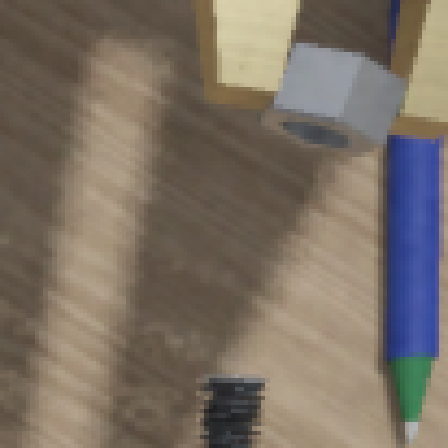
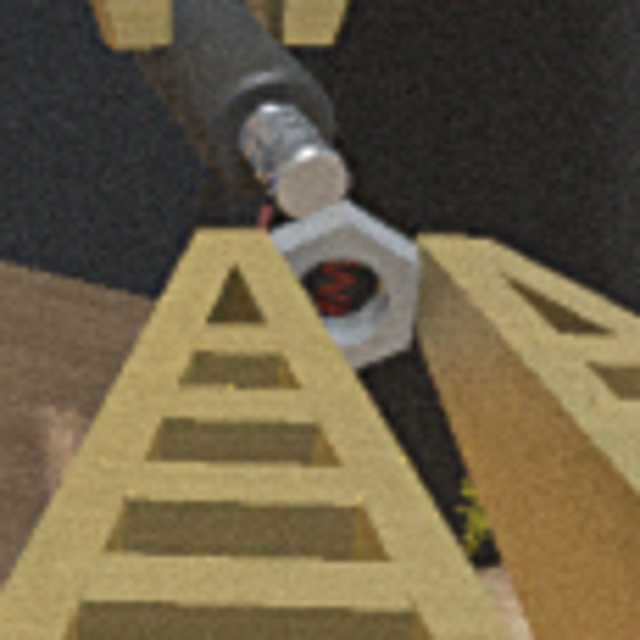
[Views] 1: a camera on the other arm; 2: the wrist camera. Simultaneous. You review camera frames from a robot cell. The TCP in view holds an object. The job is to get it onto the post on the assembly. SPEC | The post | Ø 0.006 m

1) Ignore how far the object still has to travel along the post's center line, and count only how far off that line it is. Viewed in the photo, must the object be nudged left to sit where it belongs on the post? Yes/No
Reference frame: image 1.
Yes
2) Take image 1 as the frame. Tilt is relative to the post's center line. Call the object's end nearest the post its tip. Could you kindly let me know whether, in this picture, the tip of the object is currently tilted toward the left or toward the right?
The tip is tilted toward the left.
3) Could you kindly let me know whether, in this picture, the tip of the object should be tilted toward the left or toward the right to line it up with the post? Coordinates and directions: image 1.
The tip should be tilted toward the right.
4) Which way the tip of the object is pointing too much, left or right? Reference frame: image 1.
It points too much to the left.
